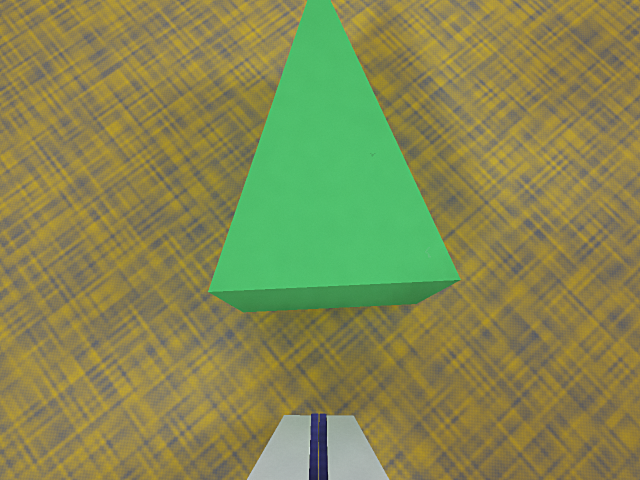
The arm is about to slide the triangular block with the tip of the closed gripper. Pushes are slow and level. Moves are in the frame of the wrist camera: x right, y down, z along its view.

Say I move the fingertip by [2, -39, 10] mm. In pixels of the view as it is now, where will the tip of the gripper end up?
[326, 260]

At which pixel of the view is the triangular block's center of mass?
[326, 201]

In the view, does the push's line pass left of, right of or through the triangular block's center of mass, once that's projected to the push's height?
Through it

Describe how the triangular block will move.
It slides along with almost no turn.

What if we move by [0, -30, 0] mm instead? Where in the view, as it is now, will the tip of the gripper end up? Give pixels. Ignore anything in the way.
[318, 298]

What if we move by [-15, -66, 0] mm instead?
[255, 148]

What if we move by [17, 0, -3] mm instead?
[390, 432]

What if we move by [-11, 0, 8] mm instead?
[276, 412]
